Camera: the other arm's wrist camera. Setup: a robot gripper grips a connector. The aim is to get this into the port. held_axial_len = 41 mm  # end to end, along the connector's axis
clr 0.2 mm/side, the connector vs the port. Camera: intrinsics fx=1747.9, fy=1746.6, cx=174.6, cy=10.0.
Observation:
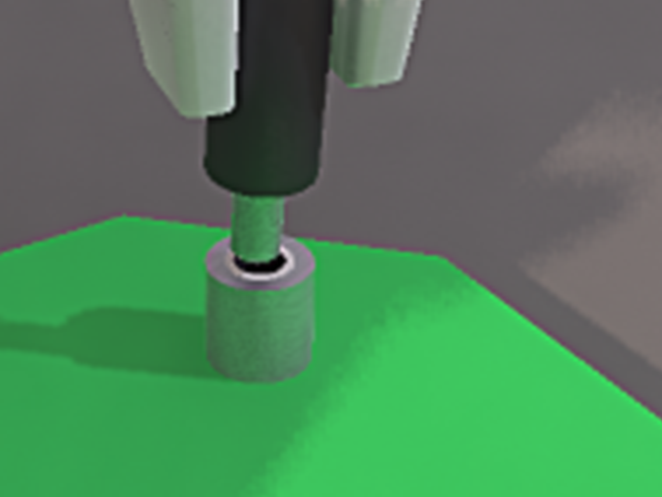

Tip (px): (254, 253)
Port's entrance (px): (259, 260)
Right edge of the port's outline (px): (286, 261)
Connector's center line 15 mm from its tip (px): (263, 134)
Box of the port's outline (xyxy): [233, 246, 286, 275]
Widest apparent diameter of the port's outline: 53 px
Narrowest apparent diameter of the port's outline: 29 px
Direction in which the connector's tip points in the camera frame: [-0.04, 0.89, 0.45]
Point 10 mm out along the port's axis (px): (260, 181)
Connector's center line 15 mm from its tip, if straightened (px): (255, 130)
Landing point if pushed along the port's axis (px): (254, 268)
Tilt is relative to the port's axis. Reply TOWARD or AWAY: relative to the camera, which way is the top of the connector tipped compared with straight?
TOWARD
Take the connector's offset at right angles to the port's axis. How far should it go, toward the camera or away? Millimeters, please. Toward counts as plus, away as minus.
-1.5 mm
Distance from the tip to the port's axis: 1.6 mm
